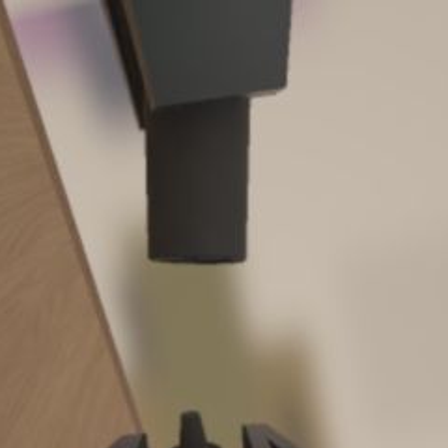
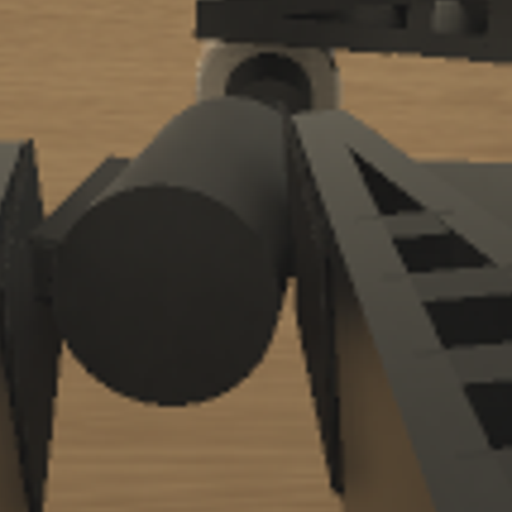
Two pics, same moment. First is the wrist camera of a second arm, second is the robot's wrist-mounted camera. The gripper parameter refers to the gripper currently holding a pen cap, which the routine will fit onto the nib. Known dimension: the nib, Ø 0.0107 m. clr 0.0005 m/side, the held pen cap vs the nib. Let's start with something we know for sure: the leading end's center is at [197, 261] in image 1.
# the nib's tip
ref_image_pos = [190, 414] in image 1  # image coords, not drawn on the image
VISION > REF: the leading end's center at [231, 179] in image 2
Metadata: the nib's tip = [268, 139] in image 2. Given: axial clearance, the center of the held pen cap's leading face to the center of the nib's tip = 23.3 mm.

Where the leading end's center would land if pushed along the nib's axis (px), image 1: [210, 405]
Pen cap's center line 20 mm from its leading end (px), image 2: [196, 241]
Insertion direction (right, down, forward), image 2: [0.04, -0.31, 0.95]
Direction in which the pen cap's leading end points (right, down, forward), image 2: [0.15, -0.21, 0.97]
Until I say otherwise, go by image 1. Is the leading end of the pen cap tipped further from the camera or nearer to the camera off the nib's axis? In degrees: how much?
Nearer, 6.6 degrees
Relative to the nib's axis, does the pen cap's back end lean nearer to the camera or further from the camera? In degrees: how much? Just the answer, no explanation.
Further, 6.6 degrees
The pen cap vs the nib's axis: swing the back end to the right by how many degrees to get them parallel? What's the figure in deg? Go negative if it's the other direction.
-5.4
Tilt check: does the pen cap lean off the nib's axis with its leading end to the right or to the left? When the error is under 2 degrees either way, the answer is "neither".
Left
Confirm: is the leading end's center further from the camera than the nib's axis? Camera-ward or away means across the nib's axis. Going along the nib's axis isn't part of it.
Yes
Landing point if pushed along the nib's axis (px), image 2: [236, 106]
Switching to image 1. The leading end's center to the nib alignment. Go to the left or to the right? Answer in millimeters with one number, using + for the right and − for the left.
-3.4
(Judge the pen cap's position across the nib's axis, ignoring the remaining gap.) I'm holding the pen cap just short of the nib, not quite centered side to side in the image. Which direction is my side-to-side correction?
Leftward.
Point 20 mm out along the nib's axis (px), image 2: [269, 204]
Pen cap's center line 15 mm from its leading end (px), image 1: [197, 152]
